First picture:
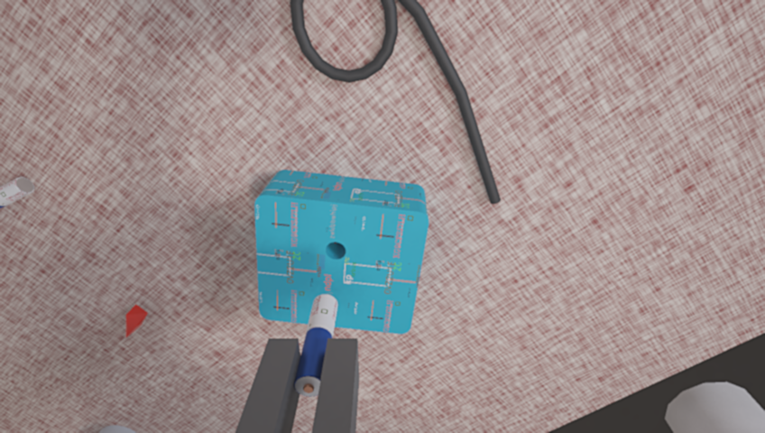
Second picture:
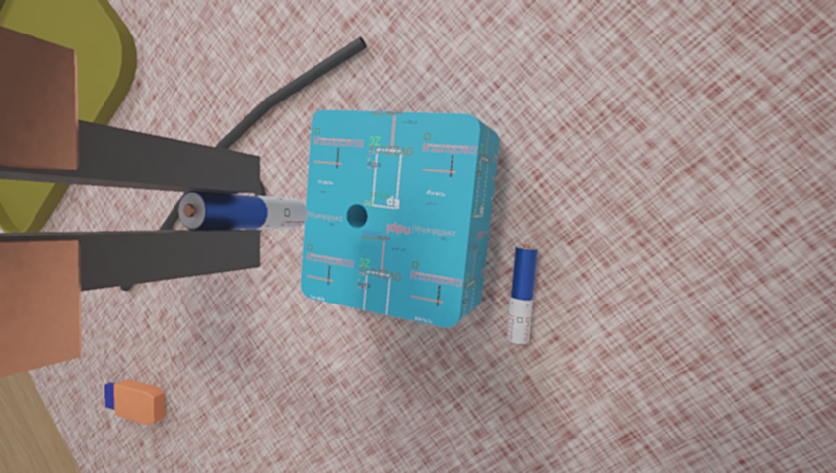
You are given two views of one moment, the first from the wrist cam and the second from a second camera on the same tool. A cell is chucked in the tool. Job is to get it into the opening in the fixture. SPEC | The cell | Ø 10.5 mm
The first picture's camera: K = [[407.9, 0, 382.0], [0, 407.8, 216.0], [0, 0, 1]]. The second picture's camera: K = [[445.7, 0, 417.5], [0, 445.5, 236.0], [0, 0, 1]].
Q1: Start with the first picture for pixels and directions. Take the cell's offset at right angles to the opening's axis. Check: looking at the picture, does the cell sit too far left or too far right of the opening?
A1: Too far right
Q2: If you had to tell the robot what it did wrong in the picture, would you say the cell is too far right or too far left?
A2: I'd say it's too far right.
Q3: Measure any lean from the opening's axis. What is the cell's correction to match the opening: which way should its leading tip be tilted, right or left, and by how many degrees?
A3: Right, 2 degrees
